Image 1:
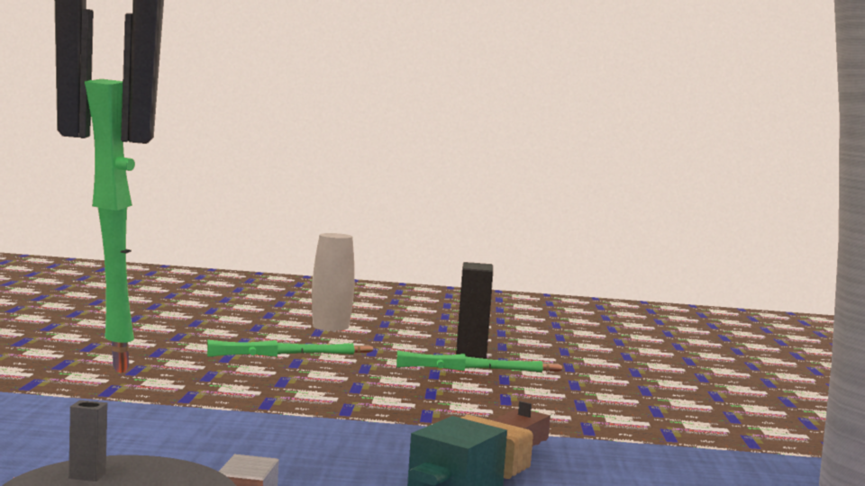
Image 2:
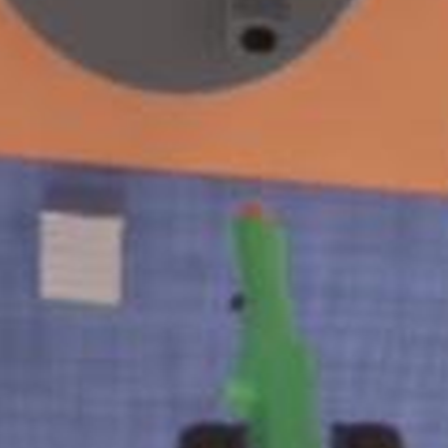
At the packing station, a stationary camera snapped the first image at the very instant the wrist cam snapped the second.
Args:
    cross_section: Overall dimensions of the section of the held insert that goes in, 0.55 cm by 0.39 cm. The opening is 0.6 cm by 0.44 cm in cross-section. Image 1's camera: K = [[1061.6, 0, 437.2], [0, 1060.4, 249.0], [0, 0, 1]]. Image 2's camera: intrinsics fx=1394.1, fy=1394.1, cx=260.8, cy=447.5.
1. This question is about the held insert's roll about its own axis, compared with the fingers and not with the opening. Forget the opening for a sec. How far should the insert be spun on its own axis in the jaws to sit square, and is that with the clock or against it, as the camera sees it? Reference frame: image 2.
24.9 degrees against the clock

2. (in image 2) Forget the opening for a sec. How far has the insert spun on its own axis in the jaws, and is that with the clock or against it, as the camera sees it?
24.9 degrees with the clock
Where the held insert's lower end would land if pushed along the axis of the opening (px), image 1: (121, 378)

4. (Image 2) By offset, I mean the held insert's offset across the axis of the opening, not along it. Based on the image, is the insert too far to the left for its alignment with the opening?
Yes

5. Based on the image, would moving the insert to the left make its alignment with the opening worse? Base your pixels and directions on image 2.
Yes
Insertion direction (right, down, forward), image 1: [-0.07, 0.99, 0.15]
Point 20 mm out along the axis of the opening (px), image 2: (261, 96)
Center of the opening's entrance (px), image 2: (258, 40)
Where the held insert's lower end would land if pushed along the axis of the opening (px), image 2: (251, 199)
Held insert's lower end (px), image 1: (121, 371)
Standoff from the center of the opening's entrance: 2.4 mm
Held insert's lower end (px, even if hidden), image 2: (251, 206)
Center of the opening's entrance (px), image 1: (88, 404)

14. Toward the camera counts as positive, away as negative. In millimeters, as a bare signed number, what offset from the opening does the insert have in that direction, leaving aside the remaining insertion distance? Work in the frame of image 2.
-29.5

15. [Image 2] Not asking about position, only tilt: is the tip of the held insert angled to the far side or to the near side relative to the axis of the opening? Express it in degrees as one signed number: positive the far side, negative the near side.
+8.1

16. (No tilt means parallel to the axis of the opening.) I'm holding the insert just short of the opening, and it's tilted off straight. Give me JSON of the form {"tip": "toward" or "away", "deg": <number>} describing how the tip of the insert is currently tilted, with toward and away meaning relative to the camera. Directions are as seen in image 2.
{"tip": "away", "deg": 8.1}

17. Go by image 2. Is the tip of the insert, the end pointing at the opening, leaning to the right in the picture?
No
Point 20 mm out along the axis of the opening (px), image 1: (90, 339)

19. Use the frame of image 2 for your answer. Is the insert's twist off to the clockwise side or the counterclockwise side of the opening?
clockwise

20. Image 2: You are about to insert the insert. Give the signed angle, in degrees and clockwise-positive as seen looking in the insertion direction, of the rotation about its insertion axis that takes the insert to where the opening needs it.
-18.8°
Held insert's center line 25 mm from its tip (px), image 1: (117, 298)

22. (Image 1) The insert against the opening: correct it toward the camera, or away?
toward the camera

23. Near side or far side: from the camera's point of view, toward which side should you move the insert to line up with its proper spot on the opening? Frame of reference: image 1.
Near side
